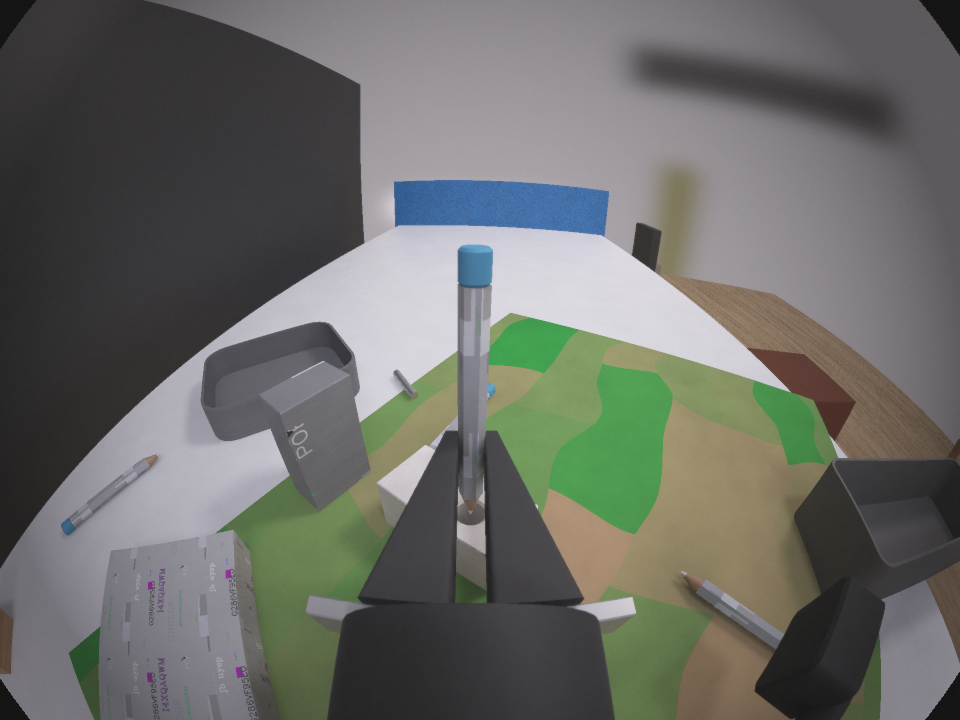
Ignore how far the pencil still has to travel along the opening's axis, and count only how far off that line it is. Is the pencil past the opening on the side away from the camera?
No

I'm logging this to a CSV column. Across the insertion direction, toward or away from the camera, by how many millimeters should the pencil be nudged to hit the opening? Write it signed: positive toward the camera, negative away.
-2

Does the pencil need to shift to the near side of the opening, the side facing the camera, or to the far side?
far

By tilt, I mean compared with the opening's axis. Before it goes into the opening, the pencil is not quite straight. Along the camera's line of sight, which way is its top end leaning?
Away from the camera

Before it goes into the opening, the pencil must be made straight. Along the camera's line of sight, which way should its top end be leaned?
Toward the camera
